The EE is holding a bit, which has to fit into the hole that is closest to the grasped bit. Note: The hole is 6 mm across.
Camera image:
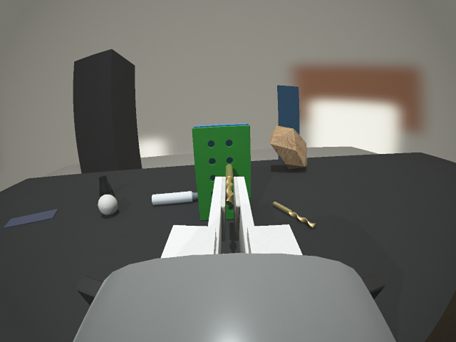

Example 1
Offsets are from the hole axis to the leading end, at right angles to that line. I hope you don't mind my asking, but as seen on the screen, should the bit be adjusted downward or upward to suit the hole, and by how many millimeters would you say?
Upward, 3.8 mm
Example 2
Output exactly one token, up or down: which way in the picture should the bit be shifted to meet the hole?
up
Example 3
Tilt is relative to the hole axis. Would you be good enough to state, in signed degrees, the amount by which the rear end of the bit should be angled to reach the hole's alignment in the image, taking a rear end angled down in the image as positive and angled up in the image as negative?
-5°
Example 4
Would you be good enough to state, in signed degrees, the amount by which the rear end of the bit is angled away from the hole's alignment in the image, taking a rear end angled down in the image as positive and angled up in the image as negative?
+5°
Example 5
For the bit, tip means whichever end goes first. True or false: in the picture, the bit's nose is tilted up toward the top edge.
True
